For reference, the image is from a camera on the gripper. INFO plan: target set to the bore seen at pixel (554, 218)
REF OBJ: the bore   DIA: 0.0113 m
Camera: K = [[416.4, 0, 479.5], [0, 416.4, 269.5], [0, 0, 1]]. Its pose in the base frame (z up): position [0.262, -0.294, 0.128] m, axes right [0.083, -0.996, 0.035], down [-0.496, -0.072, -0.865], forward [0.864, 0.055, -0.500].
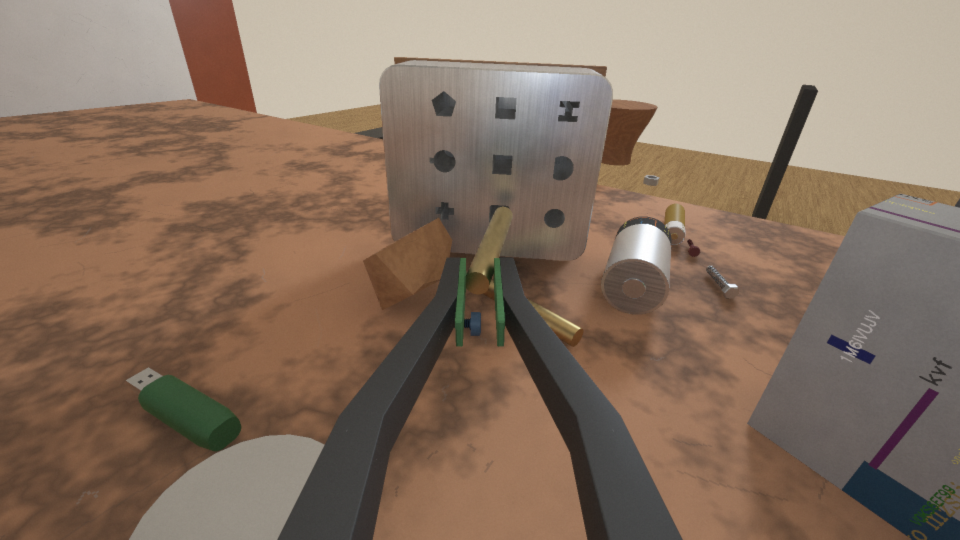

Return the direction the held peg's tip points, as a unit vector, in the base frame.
[0.99, -0.11, 0.00]

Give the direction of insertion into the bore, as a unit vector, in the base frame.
[1.00, -0.01, 0.00]

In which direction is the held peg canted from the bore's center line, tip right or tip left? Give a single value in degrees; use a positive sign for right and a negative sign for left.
+5.9

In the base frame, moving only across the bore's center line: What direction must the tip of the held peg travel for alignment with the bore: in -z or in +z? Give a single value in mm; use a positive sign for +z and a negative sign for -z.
-5.2

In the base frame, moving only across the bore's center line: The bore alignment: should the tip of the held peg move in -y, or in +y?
-y

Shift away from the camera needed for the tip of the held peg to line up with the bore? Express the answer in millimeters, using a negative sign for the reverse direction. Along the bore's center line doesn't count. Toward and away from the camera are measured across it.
+8.5

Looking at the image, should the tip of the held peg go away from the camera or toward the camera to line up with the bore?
away
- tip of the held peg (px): (503, 215)
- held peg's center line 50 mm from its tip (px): (485, 260)
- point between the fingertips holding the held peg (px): (480, 268)
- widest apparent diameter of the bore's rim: 21 px
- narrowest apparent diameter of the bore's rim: 19 px
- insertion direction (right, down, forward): [0.09, -0.50, 0.86]
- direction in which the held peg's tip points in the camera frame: [0.19, -0.48, 0.85]
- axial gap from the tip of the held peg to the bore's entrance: 13.4 mm
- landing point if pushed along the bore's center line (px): (504, 206)
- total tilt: 6.0°
